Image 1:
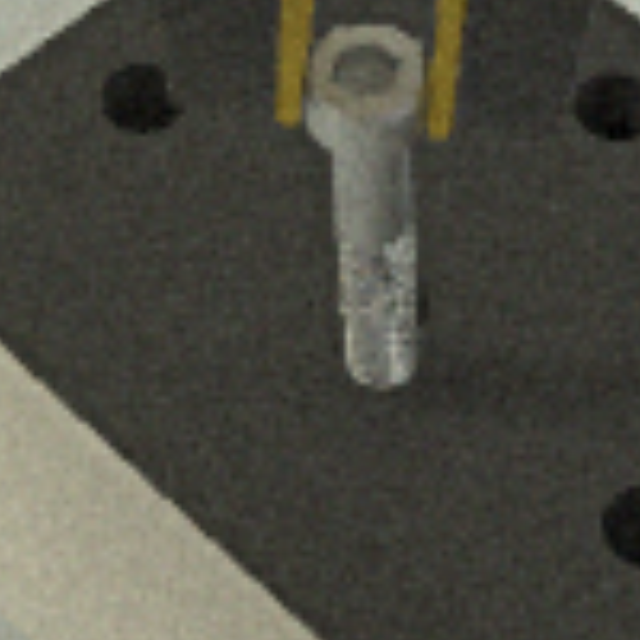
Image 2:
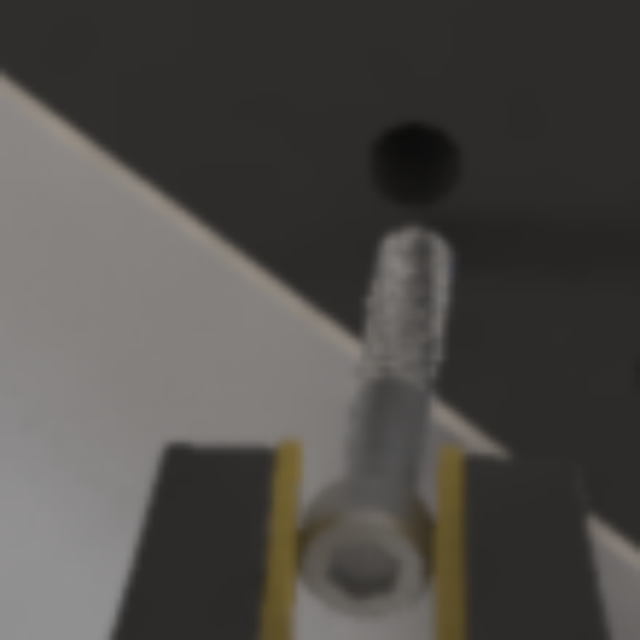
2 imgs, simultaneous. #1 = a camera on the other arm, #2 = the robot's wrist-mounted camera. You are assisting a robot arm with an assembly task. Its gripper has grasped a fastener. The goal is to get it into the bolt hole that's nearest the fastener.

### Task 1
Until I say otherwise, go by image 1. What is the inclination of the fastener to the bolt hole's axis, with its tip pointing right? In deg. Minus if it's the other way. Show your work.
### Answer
Tip at (382, 358)
30 mm back along its center line: (367, 92)
If it were straight, that would be at (408, 94)
The difference has a component of 41.3 px left
At about 16.79 px/mm, that's 41.3 / 16.79 = 2.5 mm
Its back end leans asin(2.5 / 30) = 5° that way, so its tip points right
=> 5
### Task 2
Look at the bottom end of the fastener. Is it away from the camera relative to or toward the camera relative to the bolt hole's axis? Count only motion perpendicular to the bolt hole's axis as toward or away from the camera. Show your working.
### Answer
Image 1: tip at (382, 358), bolt hole at (384, 301)
Image 2: tip at (415, 258), bolt hole at (414, 165)
Let g be the gap along the axis, d the offset away from image 1's camera, and s the offset to the right in image 1
s ≈ 0.3 mm
In image 1 it looks -3.8 mm out along the axis: 0.54 g + 0.84 d = -3.8
In image 2 it looks 6.2 mm out along the axis: 0.51 g - 0.86 d + 0.02 s = 6.2
Solving: g = 2.2 mm, d = -5.9 mm
=> Toward
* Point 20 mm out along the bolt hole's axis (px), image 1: (400, 133)
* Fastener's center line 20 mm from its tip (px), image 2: (385, 439)
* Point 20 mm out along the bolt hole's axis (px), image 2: (411, 337)
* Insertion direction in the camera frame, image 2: [0.01, -0.42, 0.91]
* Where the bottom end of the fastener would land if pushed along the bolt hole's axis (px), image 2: (415, 241)
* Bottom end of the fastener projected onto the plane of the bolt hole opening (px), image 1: (381, 374)
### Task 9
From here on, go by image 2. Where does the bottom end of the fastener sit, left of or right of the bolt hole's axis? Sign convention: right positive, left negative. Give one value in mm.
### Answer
0.1
